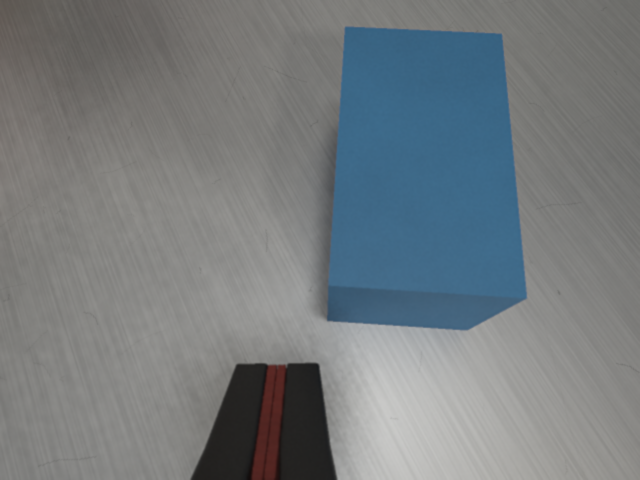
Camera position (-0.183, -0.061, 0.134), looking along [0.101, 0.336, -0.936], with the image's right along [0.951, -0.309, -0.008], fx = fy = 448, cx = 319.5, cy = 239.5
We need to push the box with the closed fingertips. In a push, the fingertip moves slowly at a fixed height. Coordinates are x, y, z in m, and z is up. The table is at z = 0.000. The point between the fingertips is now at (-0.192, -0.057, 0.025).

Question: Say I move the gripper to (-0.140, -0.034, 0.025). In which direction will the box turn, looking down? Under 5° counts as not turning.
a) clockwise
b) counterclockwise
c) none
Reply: b
